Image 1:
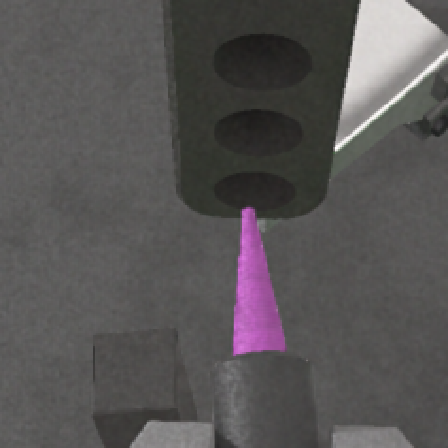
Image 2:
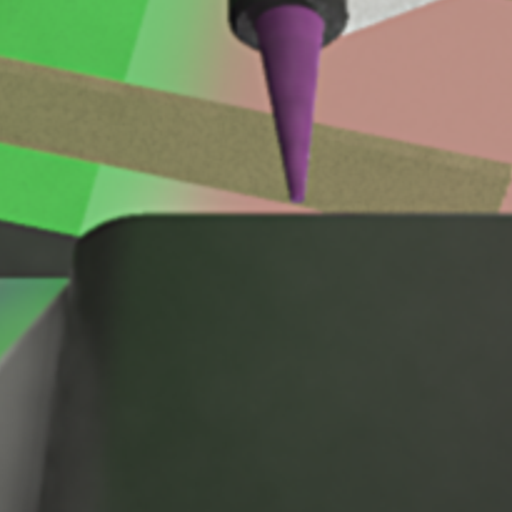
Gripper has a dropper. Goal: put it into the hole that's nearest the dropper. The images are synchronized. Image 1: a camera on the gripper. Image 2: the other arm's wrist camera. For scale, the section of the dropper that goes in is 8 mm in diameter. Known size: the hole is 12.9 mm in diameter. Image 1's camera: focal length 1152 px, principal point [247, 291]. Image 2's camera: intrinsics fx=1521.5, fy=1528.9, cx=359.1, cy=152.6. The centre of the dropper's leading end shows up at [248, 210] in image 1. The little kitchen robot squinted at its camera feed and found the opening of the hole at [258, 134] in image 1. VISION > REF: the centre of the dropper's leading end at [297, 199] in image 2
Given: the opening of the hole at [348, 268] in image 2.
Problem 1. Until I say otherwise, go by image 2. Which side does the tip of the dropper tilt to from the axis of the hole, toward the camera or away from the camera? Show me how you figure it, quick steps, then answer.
Tip at [297, 199]
20 mm back along its center line: [290, 48]
If it were straight, that would be at [301, 58]
The difference has a component of 10.7 px toward the camera
At about 5.68 px/mm, that's 10.7 / 5.68 = 1.9 mm
Its tail end leans asin(1.9 / 20) = 5° that way, so its tip points away from the camera
Answer: away
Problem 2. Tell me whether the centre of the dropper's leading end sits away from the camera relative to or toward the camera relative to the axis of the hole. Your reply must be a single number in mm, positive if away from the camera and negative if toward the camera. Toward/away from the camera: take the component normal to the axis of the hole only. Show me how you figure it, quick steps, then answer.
Image 2: tip at [297, 199], hole at [348, 268]
Image 1: tip at [248, 210], hole at [258, 134]
Let g be the gap along the axis, d the offset away from image 2's camera, and s the offset to the right in image 2
s ≈ -5.5 mm
In image 2 it looks 7.4 mm out along the axis: 0.84 g - 0.54 d - 0.01 s = 7.4
In image 1 it looks -1.1 mm across the axis (right is positive): -1.0 d - 0.01 s = -1.1
Solving: g = 9.5 mm, d = 1.2 mm
Answer: 1.2
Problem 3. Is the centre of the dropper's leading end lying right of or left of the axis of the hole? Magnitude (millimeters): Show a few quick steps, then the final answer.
Tip at [297, 199], hole at [348, 268]
Gap along the axis ≈ 9.5 mm
Pushed straight in, it lands at [294, 274]
Its miss has a component of 53.2 px left
Scale that way ≈ 9.59 px/mm
Offset = 53.2 / 9.59 = 5.5 mm
Answer: left, 5.5 mm
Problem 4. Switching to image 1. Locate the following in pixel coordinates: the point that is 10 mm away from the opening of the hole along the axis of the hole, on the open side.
[256, 195]
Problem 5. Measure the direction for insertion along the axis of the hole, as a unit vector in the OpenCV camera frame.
[0.02, -0.92, 0.40]
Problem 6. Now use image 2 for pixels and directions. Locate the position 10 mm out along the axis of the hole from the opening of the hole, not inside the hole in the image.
[348, 190]
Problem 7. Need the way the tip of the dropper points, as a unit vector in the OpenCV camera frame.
[0.06, 0.85, -0.52]
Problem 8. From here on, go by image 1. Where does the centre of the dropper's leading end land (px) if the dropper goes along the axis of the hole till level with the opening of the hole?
[250, 153]
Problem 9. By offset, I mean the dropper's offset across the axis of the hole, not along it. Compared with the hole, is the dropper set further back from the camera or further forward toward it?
Further back
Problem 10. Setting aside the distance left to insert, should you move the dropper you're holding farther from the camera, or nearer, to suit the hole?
Nearer
